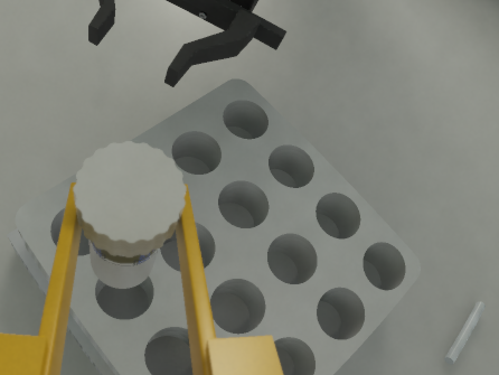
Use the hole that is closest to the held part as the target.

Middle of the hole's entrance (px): (124, 291)
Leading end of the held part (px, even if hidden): (122, 259)
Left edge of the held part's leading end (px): (93, 258)
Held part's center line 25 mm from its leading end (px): (124, 239)
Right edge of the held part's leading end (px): (150, 259)
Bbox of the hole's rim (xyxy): [95, 263, 153, 319]

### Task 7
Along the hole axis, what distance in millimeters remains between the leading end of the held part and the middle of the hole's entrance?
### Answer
Can't tell exactly when looking along the axis: about 27 to 53 mm. A look from the side would settle it.
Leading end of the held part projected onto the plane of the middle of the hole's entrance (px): (119, 283)

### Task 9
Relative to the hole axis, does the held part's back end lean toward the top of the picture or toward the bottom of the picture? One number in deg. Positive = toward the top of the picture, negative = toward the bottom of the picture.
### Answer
0

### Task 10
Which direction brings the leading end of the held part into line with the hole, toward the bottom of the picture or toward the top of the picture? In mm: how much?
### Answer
3.9 mm down

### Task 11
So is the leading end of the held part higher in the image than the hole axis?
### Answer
Yes
